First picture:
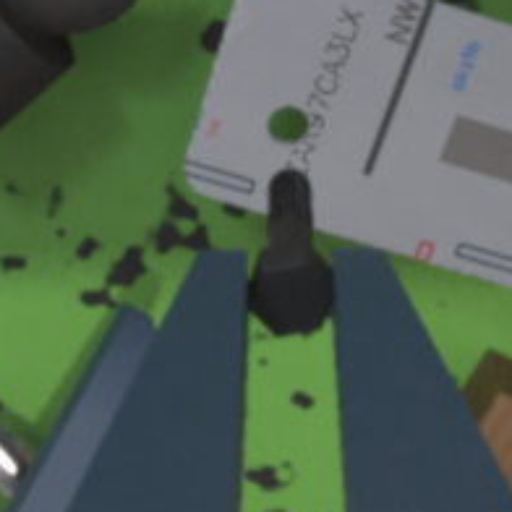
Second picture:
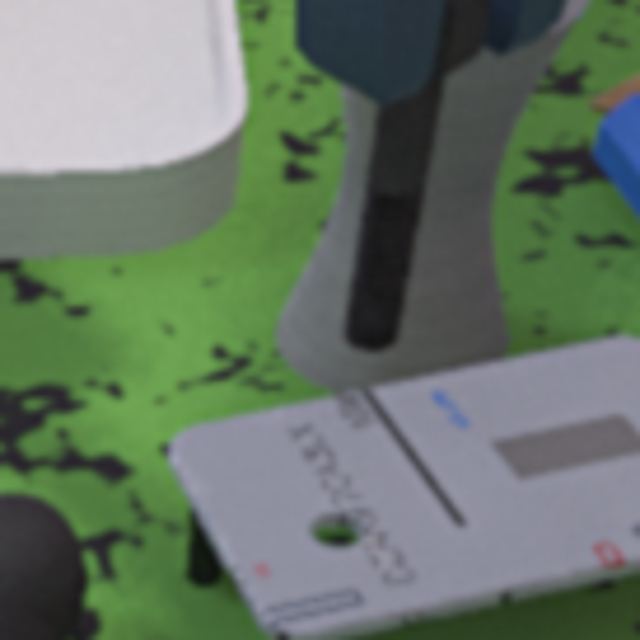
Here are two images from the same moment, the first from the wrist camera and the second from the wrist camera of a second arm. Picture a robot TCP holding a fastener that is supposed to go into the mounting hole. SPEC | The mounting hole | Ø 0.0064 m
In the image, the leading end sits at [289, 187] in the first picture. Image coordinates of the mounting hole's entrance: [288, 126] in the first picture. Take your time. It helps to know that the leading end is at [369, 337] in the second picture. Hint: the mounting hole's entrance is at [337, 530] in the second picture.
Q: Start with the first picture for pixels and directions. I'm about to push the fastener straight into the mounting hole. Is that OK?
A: Yes. It's lined up and straight, so guide it straight in.
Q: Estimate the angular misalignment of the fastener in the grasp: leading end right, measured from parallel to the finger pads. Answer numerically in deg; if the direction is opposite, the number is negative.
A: 0.0
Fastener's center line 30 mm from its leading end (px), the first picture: [290, 281]
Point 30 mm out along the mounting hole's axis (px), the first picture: [288, 200]
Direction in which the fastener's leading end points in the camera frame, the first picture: [0.04, -0.44, 0.90]
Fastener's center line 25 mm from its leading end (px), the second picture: [410, 99]
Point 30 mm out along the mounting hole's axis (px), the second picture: [375, 299]
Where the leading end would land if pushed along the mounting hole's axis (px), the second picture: [337, 529]
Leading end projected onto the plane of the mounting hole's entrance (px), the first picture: [289, 125]
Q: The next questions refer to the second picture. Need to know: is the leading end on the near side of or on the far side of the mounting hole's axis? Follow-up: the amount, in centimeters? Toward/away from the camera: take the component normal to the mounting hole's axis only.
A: Far side, 0.01 cm
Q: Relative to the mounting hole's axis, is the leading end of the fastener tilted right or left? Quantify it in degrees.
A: 0.0°
